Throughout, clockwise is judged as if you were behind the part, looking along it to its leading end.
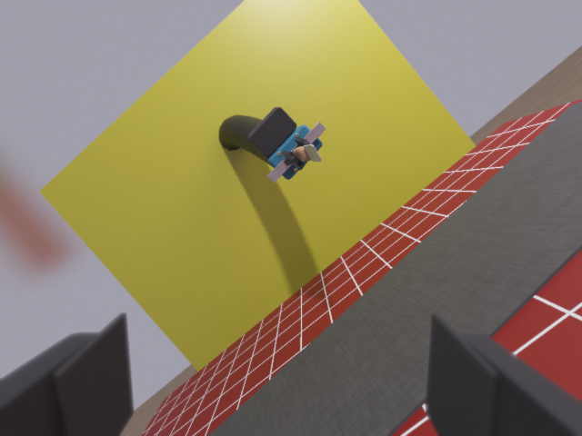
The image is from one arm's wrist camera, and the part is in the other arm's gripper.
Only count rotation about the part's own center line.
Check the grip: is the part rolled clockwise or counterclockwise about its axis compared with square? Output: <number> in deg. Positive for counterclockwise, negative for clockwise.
+15
